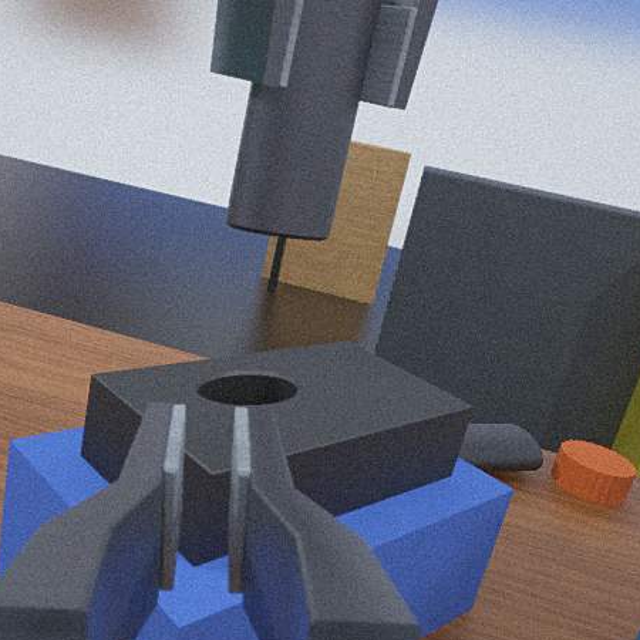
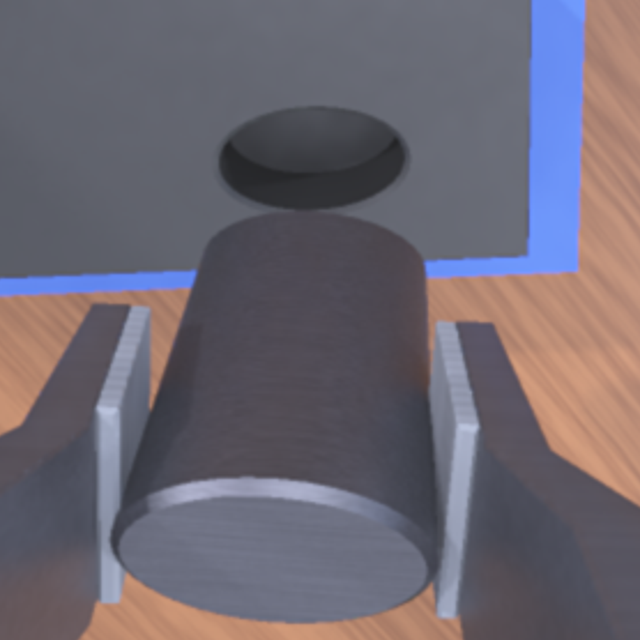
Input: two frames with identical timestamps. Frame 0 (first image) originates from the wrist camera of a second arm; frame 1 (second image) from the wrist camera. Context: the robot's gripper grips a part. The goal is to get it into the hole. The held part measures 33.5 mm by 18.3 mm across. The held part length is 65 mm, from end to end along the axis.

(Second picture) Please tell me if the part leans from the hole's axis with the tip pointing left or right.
right
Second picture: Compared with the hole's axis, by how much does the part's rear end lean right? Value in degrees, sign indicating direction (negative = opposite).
-3.3
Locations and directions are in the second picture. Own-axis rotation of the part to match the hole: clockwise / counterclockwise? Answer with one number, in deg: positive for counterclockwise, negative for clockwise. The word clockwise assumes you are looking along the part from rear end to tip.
5.8
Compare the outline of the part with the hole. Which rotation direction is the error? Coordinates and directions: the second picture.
Clockwise
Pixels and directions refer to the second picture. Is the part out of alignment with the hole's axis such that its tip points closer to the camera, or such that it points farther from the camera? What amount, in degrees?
closer, 4.3°
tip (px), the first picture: x=278, y=233
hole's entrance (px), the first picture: x=249, y=386
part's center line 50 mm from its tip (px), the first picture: x=317, y=39
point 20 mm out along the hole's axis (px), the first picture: x=263, y=322
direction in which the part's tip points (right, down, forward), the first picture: [-0.19, 0.95, 0.24]
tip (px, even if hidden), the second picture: x=314, y=263
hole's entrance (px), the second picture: x=311, y=162
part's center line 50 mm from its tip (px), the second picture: x=285, y=467
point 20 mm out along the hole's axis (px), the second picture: x=310, y=199
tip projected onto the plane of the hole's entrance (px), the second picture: x=316, y=167
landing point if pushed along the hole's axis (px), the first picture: x=245, y=386
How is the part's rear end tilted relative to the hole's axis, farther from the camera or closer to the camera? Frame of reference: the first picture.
farther
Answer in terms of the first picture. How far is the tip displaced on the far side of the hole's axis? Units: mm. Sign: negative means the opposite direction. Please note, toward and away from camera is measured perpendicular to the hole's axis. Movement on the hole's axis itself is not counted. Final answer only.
0.0
